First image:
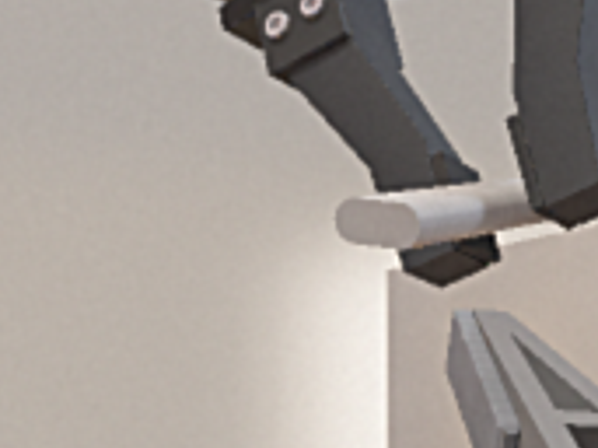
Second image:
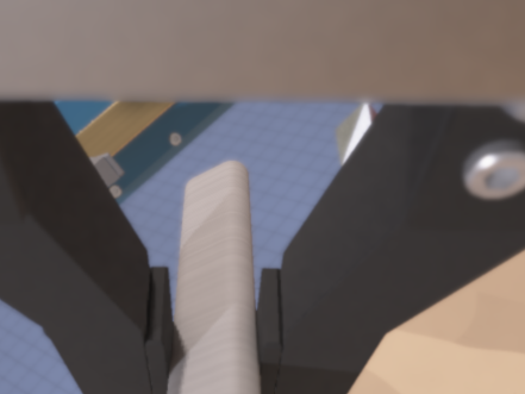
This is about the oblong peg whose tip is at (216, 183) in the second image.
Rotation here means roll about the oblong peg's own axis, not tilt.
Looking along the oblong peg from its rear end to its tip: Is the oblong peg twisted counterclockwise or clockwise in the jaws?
counterclockwise
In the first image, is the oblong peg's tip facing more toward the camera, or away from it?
toward
